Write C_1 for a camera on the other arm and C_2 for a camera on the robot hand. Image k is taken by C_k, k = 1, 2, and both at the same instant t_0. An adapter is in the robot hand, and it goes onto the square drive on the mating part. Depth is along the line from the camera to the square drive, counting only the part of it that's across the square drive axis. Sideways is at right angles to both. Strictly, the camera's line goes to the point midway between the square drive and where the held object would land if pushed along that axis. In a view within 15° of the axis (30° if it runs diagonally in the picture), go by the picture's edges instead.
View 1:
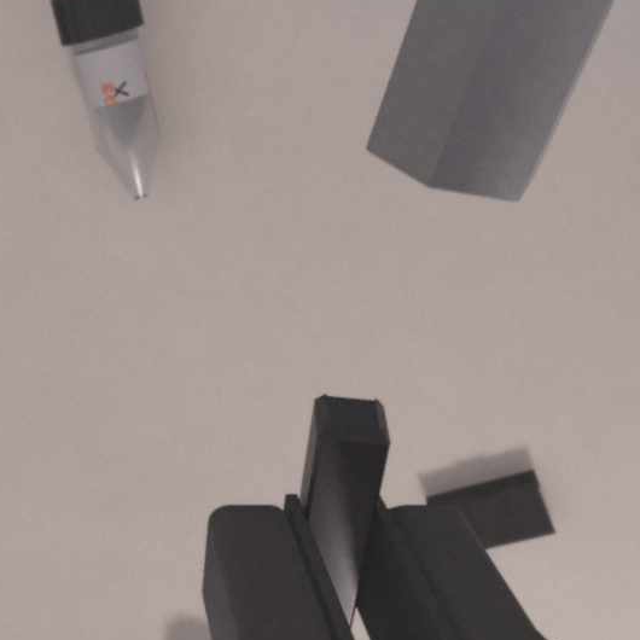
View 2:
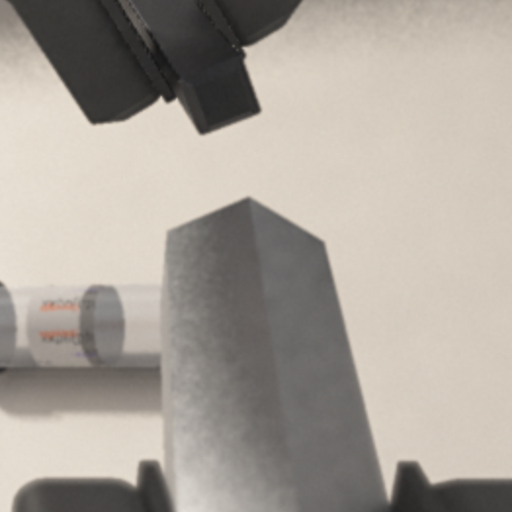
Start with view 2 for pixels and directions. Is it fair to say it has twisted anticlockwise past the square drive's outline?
No

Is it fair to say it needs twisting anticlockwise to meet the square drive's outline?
Yes

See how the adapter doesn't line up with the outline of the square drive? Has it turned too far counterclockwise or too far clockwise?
clockwise

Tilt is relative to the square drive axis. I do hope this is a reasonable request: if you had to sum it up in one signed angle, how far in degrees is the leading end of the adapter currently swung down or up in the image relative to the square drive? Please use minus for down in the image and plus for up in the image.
+4°

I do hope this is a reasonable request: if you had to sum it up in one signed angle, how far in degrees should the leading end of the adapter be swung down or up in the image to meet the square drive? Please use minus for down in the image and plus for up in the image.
-4°

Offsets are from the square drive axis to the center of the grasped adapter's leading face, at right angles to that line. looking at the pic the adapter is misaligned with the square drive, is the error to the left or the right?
to the left

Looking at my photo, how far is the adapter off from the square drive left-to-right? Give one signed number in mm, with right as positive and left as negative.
-2.1 mm

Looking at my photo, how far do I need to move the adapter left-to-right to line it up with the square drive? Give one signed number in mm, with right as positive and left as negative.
+2.1 mm

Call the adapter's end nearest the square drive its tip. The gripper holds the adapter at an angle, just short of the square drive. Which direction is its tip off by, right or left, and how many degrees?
Right, 9 degrees

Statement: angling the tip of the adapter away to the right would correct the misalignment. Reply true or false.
false

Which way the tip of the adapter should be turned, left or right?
It should be turned to the left.

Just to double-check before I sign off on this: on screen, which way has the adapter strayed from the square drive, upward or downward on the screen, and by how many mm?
Downward, 8.9 mm

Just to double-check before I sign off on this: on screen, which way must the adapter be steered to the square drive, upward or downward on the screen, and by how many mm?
Upward, 8.9 mm
